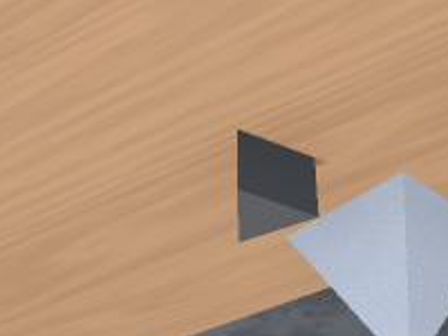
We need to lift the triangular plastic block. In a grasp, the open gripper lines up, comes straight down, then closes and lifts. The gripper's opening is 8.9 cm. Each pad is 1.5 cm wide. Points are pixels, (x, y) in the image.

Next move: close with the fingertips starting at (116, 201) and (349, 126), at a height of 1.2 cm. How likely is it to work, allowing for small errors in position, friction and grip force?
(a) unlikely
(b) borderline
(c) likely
b
